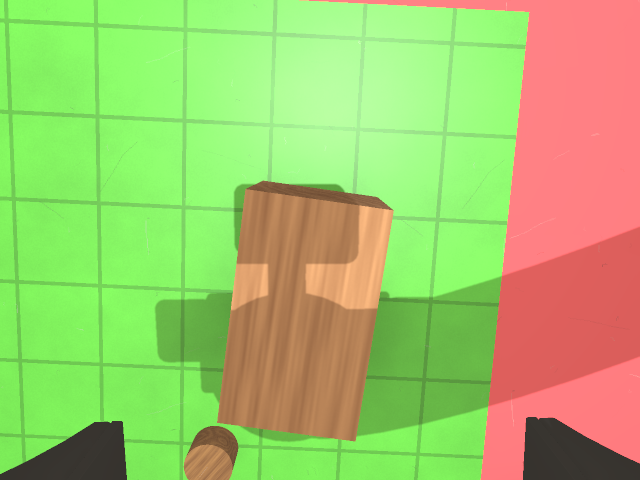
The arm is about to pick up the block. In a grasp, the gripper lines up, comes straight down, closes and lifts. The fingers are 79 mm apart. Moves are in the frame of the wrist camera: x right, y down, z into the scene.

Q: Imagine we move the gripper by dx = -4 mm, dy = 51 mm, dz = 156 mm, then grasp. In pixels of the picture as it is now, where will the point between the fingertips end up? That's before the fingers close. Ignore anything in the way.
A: (313, 435)

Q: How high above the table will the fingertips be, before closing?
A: 54 mm

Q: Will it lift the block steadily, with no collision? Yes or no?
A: No

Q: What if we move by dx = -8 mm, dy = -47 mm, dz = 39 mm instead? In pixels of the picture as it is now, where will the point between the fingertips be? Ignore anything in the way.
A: (294, 226)

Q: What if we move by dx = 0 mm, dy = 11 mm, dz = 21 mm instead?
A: (322, 467)

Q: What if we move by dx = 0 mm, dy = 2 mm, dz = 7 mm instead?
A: (324, 451)

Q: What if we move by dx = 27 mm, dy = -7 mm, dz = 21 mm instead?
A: (435, 392)

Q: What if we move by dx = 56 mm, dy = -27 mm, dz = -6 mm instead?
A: (623, 325)

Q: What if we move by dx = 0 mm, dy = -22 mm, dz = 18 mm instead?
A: (323, 330)

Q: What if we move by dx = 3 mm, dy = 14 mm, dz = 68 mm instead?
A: (333, 417)
